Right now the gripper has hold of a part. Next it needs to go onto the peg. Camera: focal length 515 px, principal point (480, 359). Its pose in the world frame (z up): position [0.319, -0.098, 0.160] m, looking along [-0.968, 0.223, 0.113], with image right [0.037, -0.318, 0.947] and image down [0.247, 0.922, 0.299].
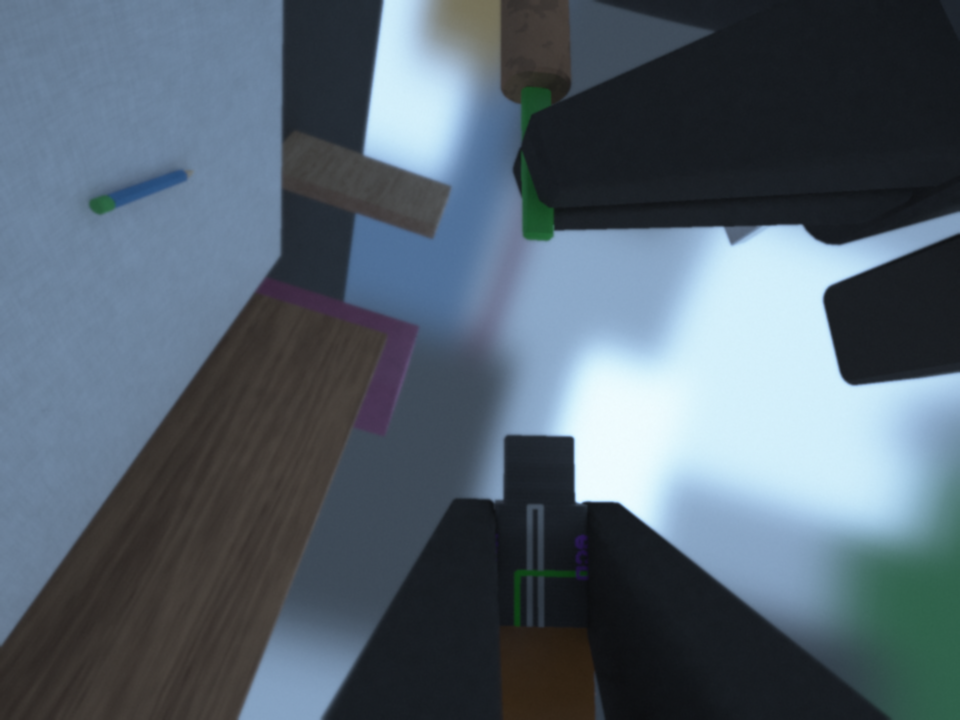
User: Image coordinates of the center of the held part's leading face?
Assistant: (537, 436)

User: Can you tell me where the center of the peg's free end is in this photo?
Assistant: (538, 239)

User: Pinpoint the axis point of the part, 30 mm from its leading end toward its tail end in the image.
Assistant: (538, 640)

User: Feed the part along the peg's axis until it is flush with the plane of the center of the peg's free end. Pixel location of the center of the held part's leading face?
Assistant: (534, 236)

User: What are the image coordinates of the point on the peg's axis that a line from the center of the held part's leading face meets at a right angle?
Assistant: (541, 436)

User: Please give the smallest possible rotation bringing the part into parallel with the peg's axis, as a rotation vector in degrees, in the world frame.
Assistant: [1, -1, 1]

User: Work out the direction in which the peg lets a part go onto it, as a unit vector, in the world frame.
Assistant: [-0.42, -0.87, -0.27]

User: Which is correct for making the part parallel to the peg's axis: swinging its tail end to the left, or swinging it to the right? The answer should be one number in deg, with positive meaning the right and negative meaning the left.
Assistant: +1

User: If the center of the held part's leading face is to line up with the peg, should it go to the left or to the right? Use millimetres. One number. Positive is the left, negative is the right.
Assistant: -0.6

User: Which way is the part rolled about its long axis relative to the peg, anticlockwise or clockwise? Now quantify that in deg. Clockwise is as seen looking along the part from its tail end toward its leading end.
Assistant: Anticlockwise, 8°

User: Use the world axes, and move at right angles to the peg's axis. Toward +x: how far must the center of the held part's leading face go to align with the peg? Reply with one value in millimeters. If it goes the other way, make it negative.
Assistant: -0.9

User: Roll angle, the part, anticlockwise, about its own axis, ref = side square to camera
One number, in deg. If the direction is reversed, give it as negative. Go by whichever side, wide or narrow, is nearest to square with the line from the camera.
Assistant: -6

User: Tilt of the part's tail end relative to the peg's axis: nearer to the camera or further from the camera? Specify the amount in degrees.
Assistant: Nearer, 2°

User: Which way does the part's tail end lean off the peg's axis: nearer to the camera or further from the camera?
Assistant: Nearer

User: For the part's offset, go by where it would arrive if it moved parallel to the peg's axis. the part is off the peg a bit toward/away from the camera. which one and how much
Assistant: toward, 1.0 mm

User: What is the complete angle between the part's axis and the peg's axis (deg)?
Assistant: 2°
